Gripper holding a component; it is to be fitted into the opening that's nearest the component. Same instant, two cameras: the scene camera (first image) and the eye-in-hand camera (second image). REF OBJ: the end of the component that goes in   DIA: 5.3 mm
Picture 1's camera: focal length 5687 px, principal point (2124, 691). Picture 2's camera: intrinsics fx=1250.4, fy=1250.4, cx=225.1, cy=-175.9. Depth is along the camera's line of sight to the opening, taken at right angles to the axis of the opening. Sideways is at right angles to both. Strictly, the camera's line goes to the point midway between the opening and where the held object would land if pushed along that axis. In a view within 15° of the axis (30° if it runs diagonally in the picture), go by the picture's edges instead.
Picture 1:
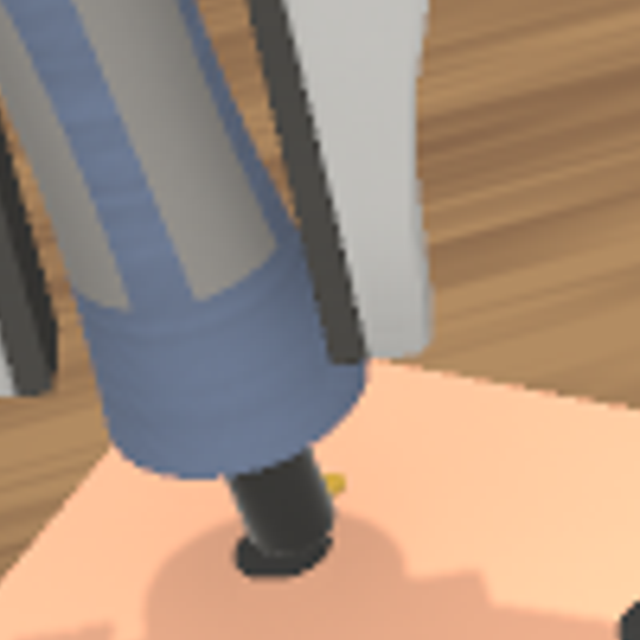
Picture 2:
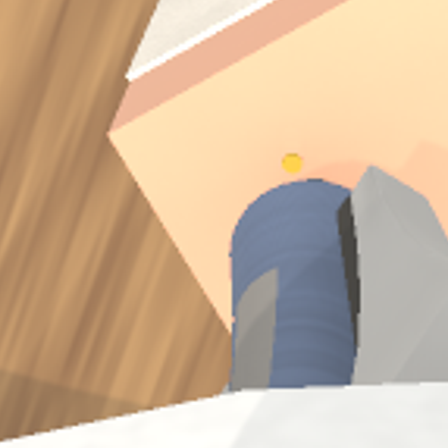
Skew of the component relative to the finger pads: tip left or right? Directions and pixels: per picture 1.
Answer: Right
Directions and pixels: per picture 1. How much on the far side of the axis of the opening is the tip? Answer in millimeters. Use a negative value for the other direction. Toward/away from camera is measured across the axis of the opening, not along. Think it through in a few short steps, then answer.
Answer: Picture 1: tip at (295, 530), opening at (282, 548)
Picture 2: tip at (316, 199), opening at (321, 210)
Let g be the gap along the axis, d the offset away from picture 1's camera, and s the offset to the right in picture 1
s ≈ 1.0 mm
In picture 1 it looks 0.8 mm out along the axis: 0.77 g + 0.63 d = 0.8
In picture 2 it looks -0.5 mm across the axis (right is positive): -0.93 d + 0.37 s = -0.5
Solving: g = 0.3 mm, d = 0.9 mm
Answer: 0.9
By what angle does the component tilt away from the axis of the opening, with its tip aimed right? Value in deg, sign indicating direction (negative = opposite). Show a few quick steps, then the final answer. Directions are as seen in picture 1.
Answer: Tip at (295, 530)
30 mm back along its center line: (136, 141)
If it were straight, that would be at (175, 133)
The difference has a component of 40.3 px left
At about 18.55 px/mm, that's 40.3 / 18.55 = 2.2 mm
Its tail end leans asin(2.2 / 30) = 4° that way, so its tip points right
Answer: 4
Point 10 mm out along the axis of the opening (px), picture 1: (243, 421)
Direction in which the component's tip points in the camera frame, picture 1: [0.07, 0.71, 0.70]
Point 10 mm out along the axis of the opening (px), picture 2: (322, 256)
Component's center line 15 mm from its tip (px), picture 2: (311, 280)
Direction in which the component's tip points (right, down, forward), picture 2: [0.10, -0.19, 0.98]
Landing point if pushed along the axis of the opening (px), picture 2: (316, 197)
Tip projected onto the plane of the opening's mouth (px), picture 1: (296, 534)
